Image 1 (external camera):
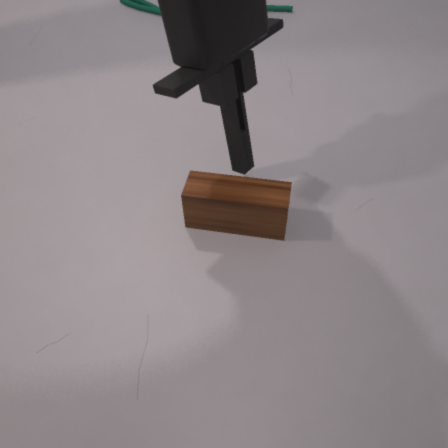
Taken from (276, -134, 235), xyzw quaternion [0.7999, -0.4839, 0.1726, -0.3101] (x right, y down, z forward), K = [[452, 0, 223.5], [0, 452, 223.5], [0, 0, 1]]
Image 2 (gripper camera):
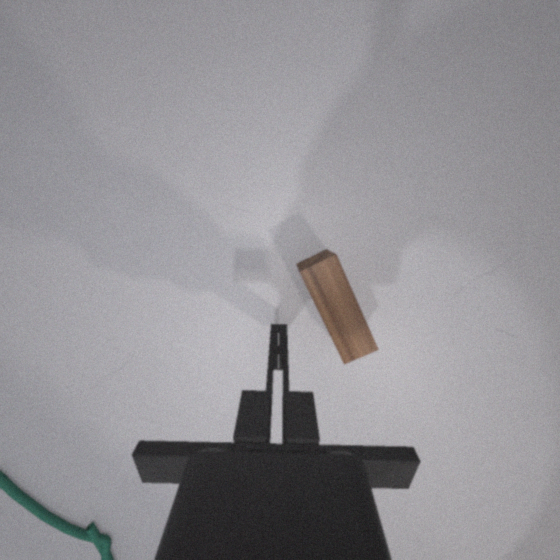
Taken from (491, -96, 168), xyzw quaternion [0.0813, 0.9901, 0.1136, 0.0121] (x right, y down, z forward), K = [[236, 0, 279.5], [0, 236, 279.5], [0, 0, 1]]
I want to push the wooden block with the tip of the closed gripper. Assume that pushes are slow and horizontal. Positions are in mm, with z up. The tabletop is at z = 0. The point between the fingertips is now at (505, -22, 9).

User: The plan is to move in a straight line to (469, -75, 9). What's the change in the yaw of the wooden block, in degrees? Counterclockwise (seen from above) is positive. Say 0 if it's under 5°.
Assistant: -27

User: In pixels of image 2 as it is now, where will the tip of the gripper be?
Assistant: (318, 250)

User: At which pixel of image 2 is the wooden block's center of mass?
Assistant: (334, 304)
